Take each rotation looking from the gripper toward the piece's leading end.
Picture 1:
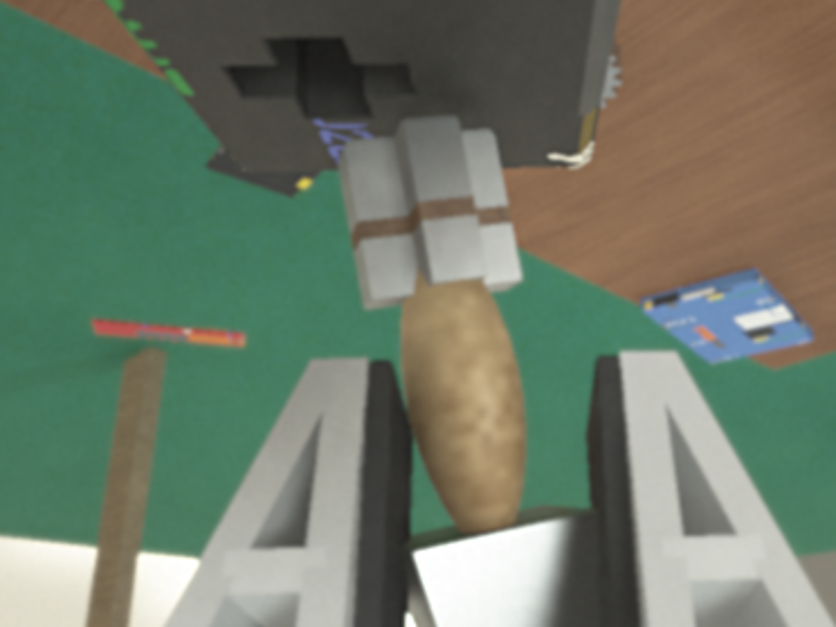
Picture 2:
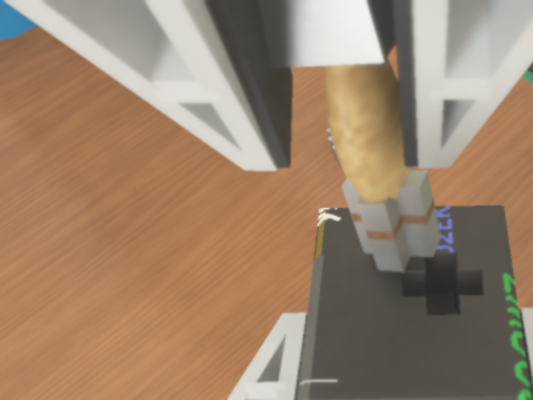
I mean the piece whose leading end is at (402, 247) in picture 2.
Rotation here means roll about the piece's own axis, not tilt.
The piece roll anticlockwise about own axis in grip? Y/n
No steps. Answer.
no

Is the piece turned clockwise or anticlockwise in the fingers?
clockwise
